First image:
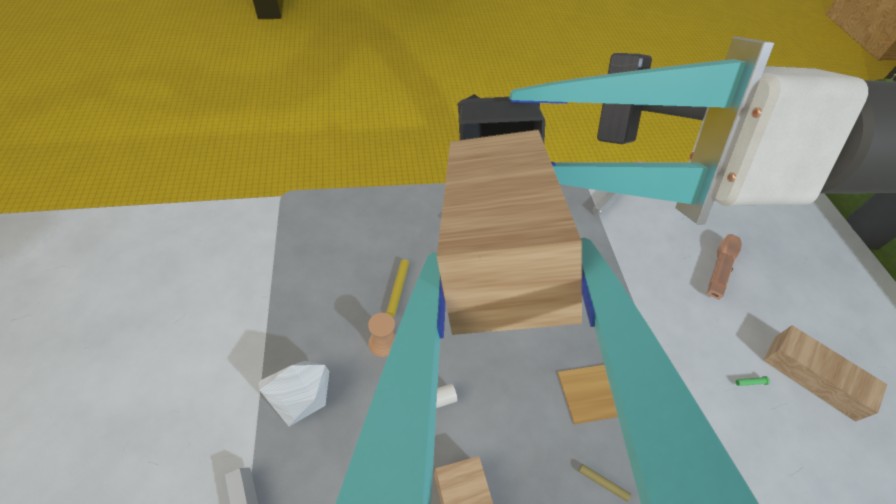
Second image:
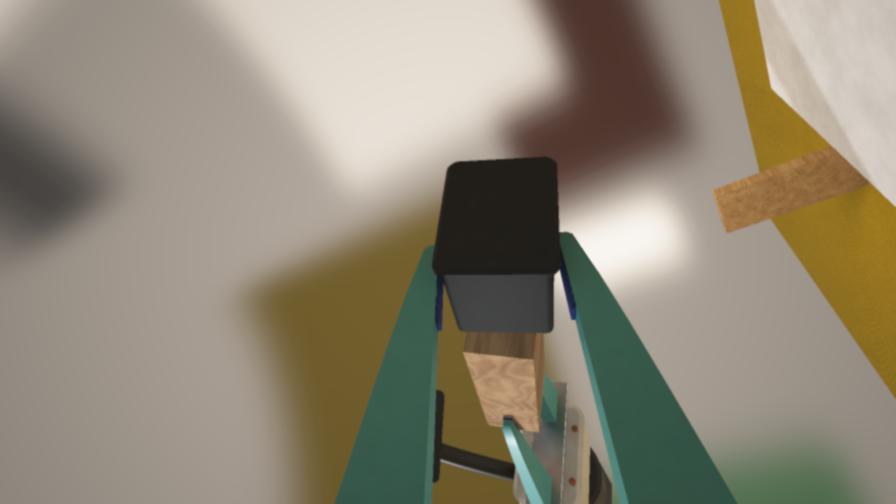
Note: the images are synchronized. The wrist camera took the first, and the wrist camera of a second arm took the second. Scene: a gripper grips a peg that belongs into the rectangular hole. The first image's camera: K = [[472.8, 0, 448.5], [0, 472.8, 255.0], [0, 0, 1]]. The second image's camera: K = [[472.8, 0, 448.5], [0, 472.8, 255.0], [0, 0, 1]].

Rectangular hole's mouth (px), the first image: [502, 150]
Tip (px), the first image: [497, 166]
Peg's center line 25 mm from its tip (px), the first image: [500, 192]
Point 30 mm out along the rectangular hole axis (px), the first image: [506, 175]
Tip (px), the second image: [503, 313]
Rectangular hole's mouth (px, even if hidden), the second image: [506, 280]
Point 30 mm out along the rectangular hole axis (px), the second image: [512, 324]
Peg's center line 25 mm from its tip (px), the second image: [508, 343]
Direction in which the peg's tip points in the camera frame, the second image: [-0.17, -0.59, -0.79]
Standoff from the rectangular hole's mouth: 28.4 mm
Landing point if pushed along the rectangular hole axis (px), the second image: [497, 271]
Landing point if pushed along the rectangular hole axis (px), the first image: [494, 143]

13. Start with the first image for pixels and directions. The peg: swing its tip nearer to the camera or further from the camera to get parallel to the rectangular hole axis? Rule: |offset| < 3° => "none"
none

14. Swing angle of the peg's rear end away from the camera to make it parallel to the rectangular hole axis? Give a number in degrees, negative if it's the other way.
0

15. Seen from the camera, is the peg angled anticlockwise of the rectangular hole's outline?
Yes

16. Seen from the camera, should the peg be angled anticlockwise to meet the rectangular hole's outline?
No

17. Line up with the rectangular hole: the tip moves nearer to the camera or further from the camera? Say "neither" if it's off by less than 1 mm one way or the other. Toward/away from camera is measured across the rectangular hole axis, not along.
Further

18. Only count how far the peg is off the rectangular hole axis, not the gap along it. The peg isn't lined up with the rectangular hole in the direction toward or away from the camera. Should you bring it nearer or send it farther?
Farther

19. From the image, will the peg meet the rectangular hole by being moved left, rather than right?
No
